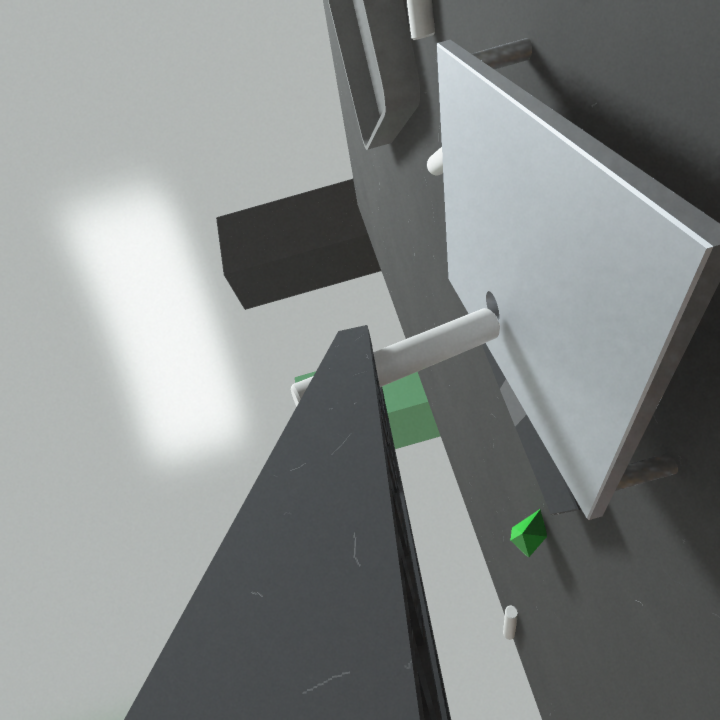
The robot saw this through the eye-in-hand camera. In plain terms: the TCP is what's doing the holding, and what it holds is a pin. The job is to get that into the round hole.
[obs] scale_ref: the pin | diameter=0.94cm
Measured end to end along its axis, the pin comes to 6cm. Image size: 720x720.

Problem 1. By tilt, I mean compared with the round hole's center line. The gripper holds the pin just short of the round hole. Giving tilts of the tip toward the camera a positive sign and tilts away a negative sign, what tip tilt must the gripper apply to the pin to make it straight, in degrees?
+15.0°
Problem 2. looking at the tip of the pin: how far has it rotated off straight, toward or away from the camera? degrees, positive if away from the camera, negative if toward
+15.0°
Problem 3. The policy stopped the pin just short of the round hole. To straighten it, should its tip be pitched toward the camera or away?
Its tip should be pitched toward the camera.
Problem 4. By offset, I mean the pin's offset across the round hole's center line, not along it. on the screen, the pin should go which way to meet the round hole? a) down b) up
b
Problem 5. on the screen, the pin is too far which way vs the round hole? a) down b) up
a
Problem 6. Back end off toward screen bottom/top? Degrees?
Toward screen bottom, 5.5°
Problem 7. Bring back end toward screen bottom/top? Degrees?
Toward screen top, 5.5°
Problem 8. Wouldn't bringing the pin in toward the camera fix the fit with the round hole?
No
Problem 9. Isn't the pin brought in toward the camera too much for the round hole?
Yes
